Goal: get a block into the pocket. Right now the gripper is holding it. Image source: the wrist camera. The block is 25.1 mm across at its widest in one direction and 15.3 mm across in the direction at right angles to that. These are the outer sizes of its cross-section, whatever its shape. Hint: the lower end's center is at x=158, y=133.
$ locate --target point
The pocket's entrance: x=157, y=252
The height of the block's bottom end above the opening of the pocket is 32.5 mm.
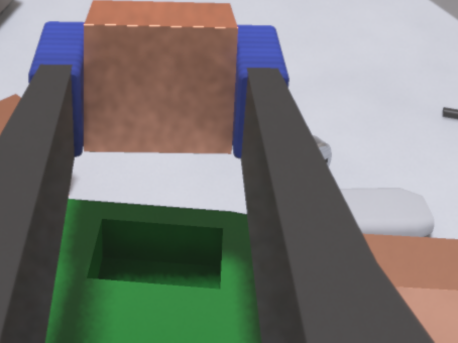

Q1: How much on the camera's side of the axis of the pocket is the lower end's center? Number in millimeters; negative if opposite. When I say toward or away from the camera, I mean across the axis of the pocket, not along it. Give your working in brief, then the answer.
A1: Lower end at x=158, y=133, pocket at x=157, y=252
Gap along the axis ≈ 32.5 mm
Pushed straight in, it lands at x=155, y=267
Its miss has a component of 15.6 px closer to the camera
Scale that way ≈ 3.82 px/mm
Offset = 15.6 / 3.82 = 4.1 mm
So: +4.1

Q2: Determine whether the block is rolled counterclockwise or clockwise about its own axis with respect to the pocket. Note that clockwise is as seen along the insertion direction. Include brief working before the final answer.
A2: Across its lower end, its midline runs from x=88, y=132 to x=227, y=134
Matched to the pocket, that would run from x=89, y=129 to x=228, y=137
So it's rolled about 6° counterclockwise
So: counterclockwise

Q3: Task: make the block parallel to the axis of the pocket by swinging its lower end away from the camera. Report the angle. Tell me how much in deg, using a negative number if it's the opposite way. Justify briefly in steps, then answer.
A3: Lower end at x=158, y=133
20 mm back along its center line: x=161, y=27
If it were straight, that would be at x=160, y=36
The difference has a component of 11.3 px farther from the camera
At about 2.85 px/mm, that's 11.3 / 2.85 = 4.0 mm
Its upper end leans asin(4.0 / 20) = 12° that way, so its lower end points closer to the camera
So: +12

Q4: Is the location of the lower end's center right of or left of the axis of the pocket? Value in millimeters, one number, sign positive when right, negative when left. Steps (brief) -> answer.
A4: Lower end at x=158, y=133, pocket at x=157, y=252
Gap along the axis ≈ 32.5 mm
Pushed straight in, it lands at x=155, y=267
Its miss has a component of 2.1 px left
Scale that way ≈ 4.99 px/mm
Offset = 2.1 / 4.99 = 0.4 mm
So: -0.4
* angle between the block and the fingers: 101°
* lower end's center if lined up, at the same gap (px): x=160, y=120
